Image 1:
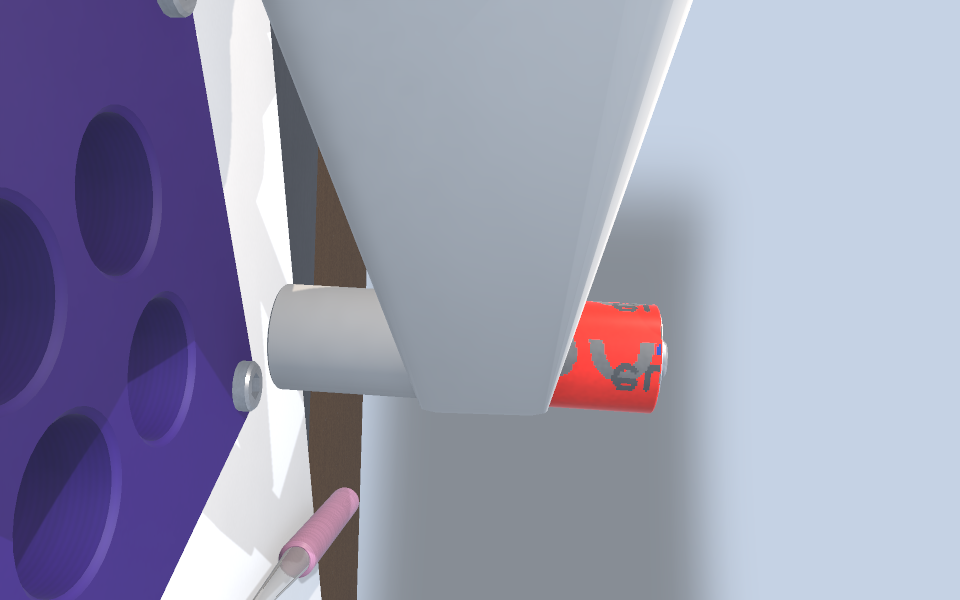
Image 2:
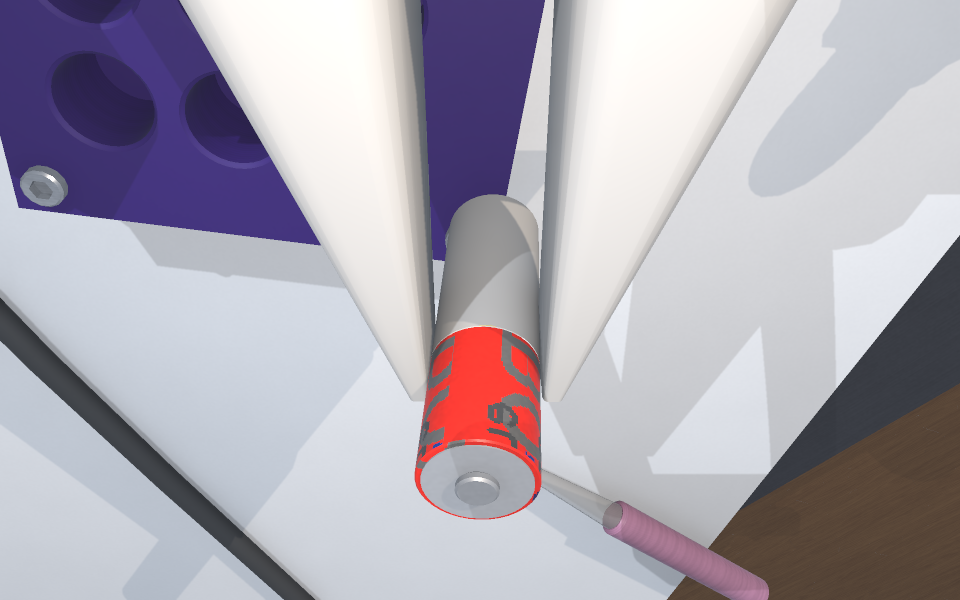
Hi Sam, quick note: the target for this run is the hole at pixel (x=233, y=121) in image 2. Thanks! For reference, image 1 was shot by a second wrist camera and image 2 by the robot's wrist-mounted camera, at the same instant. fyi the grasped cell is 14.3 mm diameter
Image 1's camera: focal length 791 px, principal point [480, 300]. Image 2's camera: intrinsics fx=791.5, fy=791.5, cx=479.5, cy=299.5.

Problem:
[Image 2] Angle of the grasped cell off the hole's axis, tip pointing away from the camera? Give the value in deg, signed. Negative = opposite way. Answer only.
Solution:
-1
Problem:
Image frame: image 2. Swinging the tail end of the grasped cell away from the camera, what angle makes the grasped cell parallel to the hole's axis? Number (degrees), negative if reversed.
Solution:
-1
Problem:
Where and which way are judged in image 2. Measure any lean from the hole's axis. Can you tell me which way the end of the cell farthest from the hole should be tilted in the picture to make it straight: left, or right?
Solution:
Right
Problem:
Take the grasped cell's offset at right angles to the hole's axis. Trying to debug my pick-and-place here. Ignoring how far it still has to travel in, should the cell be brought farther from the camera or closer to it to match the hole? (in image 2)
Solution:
Closer
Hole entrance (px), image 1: [74, 504]
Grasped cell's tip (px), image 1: [283, 336]
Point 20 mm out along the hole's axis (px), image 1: [310, 513]
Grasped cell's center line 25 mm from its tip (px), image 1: [465, 347]
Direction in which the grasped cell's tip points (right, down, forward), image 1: [-1.00, -0.06, 0.07]
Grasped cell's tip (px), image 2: [494, 231]
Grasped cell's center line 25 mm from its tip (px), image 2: [487, 335]
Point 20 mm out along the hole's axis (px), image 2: [196, 189]
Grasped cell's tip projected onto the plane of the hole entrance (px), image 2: [493, 212]
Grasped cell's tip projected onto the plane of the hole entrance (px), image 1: [243, 335]
